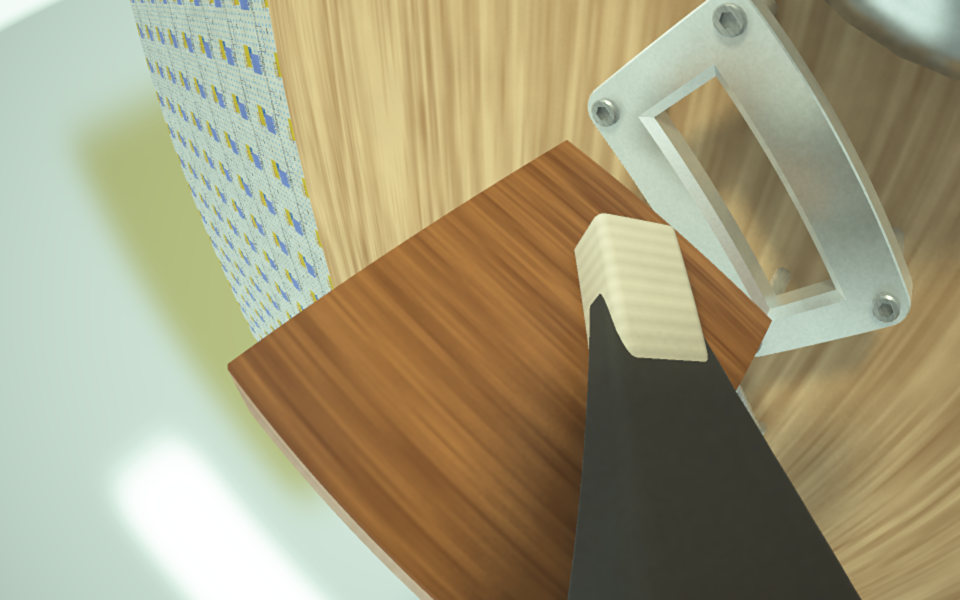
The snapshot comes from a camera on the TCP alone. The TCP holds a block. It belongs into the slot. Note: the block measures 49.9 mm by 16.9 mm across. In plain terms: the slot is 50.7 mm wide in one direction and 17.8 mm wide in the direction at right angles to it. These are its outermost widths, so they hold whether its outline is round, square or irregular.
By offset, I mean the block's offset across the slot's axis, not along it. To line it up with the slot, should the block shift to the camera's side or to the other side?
the camera's side
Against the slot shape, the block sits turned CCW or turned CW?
CCW
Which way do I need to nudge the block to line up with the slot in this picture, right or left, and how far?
Right, 9.0 mm
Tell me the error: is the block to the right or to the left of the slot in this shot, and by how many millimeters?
To the left, 9.0 millimeters
